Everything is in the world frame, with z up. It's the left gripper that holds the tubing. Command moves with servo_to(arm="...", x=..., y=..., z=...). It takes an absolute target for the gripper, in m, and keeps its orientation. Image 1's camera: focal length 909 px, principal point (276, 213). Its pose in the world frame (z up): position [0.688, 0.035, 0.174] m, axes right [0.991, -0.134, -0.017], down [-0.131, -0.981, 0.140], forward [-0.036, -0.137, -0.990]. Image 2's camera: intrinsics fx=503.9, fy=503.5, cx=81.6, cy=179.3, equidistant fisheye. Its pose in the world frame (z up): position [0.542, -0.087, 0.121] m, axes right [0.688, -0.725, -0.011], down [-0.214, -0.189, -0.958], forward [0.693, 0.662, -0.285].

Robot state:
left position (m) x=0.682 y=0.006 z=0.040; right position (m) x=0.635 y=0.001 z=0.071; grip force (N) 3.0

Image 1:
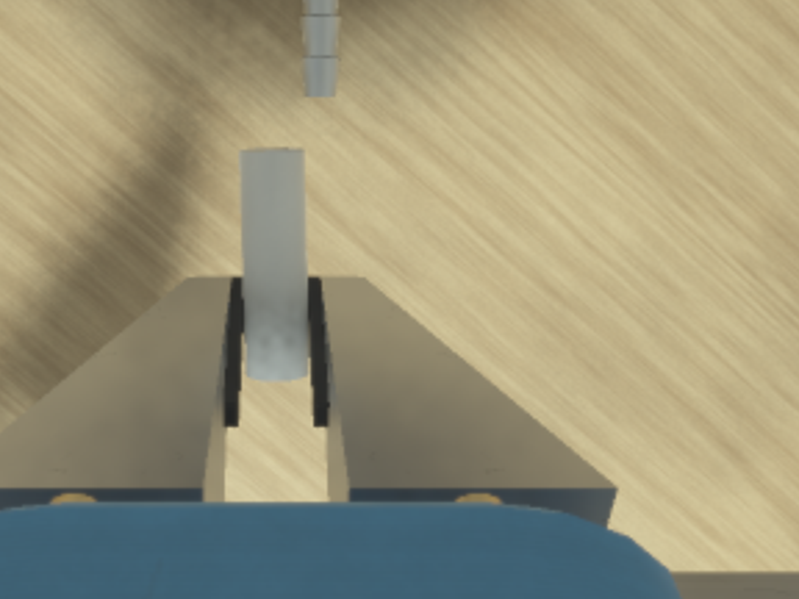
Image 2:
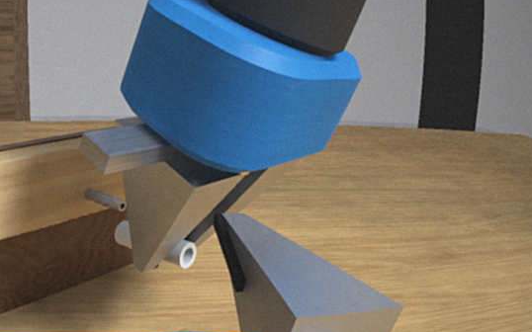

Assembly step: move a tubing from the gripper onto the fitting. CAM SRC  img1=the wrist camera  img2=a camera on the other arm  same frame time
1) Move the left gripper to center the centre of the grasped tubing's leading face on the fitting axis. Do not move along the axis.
servo_to(arm="left", x=0.689, y=0.005, z=0.047)
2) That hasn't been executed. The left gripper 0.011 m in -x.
servo_to(arm="left", x=0.671, y=0.006, z=0.040)
